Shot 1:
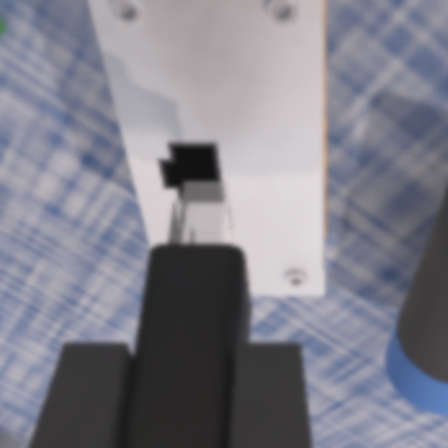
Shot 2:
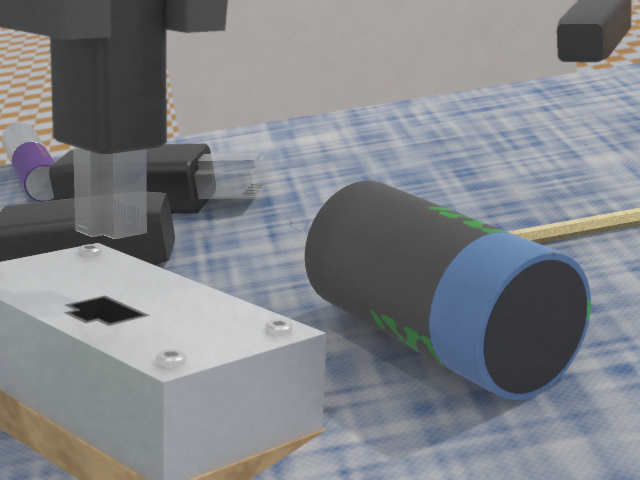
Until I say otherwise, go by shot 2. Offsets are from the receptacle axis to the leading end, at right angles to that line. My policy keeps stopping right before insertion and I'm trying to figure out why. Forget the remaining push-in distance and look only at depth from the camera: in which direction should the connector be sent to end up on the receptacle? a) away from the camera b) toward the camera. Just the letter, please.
b
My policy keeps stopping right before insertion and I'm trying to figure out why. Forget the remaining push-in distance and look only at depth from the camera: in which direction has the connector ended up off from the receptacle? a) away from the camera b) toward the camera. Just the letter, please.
a
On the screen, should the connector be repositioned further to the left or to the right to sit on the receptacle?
It should be repositioned further to the left.
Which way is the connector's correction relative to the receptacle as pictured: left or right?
Left
